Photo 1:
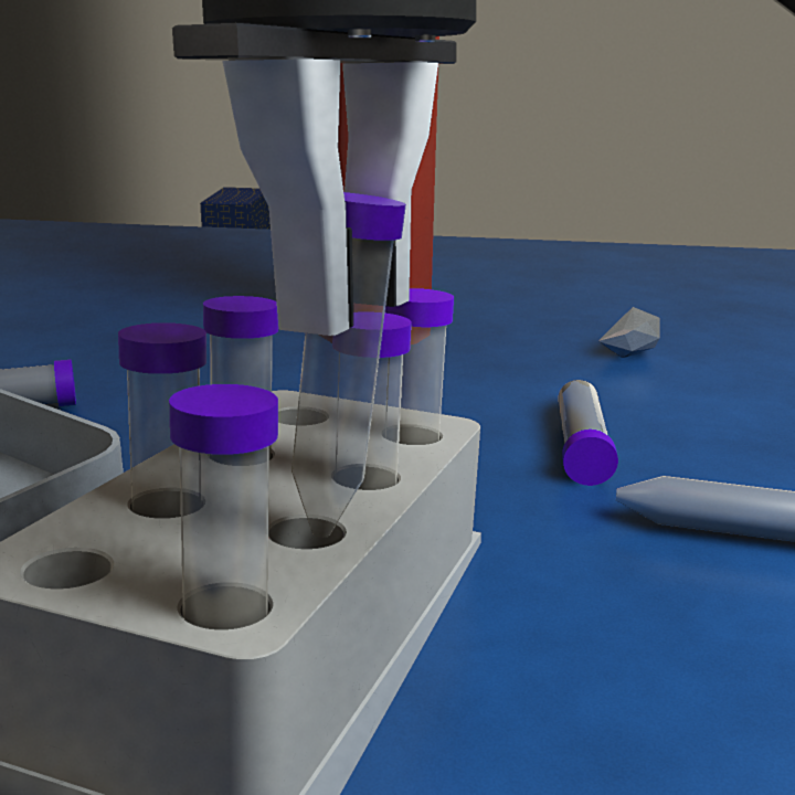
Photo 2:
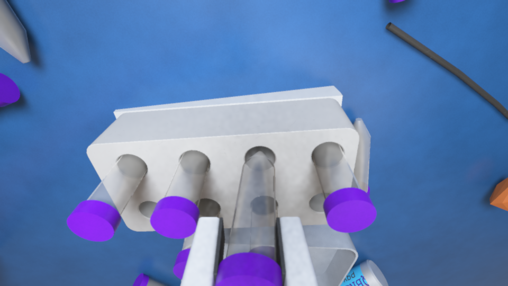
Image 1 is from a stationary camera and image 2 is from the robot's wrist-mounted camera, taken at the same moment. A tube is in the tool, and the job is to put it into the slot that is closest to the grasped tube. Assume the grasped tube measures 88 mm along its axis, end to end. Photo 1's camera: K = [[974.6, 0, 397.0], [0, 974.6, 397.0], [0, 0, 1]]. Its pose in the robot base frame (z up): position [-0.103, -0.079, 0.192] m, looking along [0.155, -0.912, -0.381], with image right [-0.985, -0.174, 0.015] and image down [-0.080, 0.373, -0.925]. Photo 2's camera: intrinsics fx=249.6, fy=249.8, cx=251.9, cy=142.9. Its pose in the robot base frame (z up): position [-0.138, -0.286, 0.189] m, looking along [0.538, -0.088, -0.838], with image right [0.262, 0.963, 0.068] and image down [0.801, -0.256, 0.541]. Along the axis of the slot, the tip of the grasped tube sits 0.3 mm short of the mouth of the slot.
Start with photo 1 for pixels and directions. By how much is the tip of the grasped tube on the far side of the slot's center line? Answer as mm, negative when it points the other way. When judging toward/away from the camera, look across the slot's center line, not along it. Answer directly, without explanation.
-2.1
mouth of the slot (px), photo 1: (306, 531)
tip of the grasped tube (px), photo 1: (321, 533)
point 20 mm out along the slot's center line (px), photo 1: (307, 461)
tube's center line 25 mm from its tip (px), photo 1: (331, 445)
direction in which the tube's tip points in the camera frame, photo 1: [-0.12, 0.95, 0.28]
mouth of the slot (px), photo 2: (260, 159)
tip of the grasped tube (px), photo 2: (259, 154)
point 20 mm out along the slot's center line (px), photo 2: (260, 180)
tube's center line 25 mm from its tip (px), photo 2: (257, 178)
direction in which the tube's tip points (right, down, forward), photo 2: [0.07, -0.49, 0.87]
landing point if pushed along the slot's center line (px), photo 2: (259, 154)
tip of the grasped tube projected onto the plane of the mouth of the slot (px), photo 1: (321, 534)

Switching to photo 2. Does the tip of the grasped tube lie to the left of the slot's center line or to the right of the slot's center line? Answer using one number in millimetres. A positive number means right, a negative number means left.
0.0
